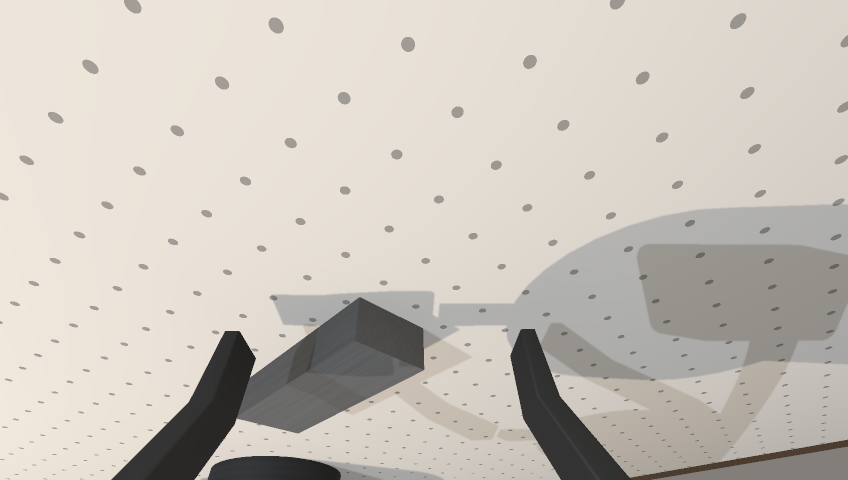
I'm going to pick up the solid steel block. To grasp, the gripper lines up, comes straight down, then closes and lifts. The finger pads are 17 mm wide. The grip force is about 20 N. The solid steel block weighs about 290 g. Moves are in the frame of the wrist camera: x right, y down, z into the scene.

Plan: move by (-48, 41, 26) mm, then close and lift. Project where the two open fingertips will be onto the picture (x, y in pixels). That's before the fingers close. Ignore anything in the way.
(155, 434) and (376, 430)

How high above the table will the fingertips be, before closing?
23 mm

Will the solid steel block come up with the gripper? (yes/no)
no

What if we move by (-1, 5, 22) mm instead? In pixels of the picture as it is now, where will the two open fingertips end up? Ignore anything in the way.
(273, 343) and (497, 341)

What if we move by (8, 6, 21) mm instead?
(296, 344) and (521, 342)
